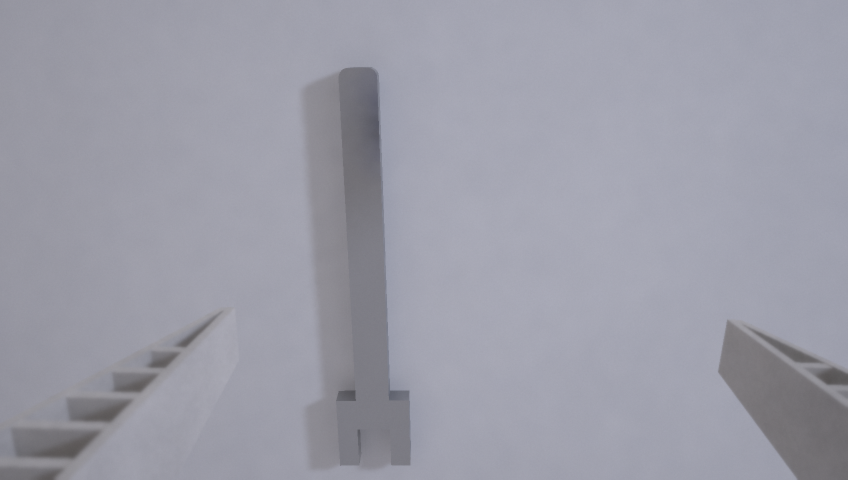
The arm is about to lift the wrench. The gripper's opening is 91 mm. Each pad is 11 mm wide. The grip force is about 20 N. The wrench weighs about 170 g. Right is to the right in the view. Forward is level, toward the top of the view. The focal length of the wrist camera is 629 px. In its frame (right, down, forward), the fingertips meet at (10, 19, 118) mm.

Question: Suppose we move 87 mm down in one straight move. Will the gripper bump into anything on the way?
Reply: No
